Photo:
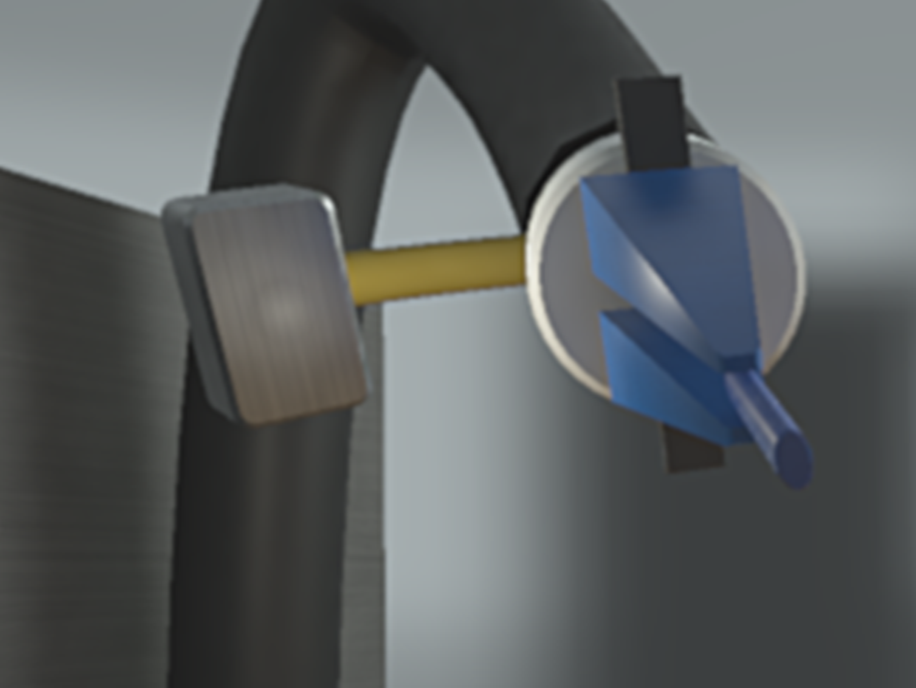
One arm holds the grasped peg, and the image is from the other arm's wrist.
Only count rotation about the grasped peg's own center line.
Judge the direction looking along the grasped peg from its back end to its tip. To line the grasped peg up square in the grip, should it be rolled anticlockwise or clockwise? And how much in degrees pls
7° anticlockwise
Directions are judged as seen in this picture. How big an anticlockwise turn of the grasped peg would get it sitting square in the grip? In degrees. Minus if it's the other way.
-7
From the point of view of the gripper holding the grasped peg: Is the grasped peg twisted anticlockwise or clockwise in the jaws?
clockwise
